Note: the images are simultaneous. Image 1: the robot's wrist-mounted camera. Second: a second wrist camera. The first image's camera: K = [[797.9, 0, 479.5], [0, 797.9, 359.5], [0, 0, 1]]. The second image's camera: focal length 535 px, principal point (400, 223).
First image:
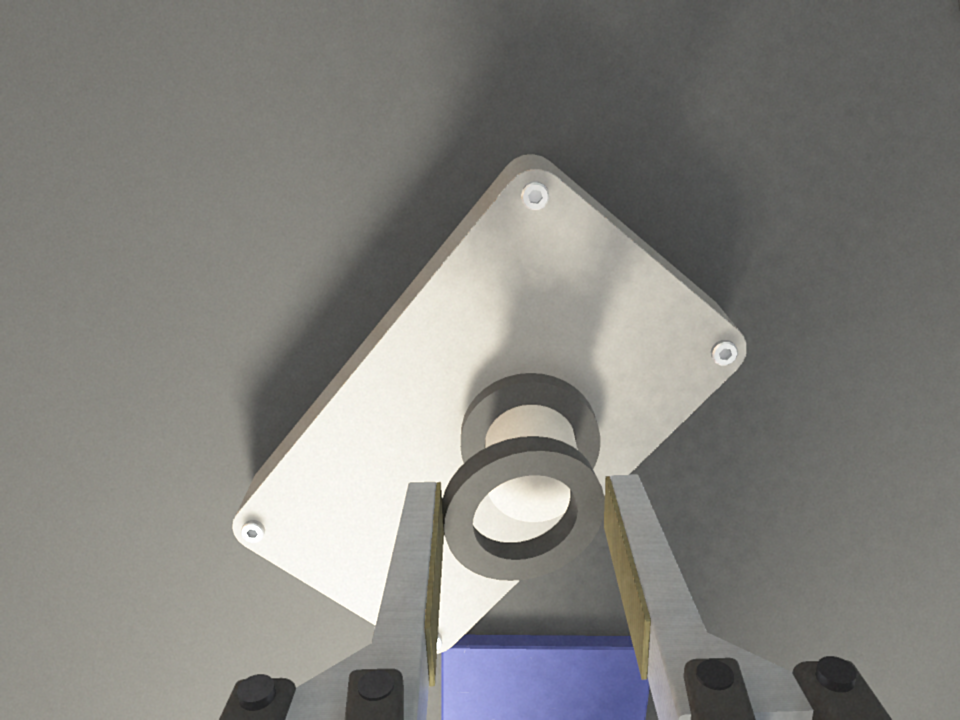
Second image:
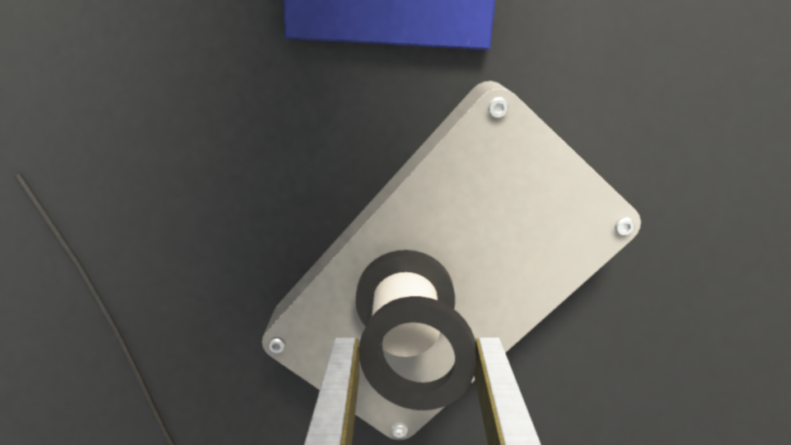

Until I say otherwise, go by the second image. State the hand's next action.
Swing the gripped ring's rear end 10.1° right and 6.3° away from the camera, pivoting on its leading end. Shift the gripped ring 3 mm left and 1 mm toward the camera. Then slide it straight on.
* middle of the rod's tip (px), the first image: (534, 481)
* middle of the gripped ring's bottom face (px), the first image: (519, 501)
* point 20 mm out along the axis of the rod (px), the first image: (542, 542)
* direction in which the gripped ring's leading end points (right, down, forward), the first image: [-0.19, -0.48, 0.86]
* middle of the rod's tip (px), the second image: (405, 327)
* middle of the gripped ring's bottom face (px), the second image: (419, 348)
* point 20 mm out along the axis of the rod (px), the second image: (406, 371)
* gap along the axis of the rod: 9 mm
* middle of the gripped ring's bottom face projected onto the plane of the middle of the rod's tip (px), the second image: (418, 330)
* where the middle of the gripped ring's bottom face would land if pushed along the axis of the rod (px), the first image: (517, 477)
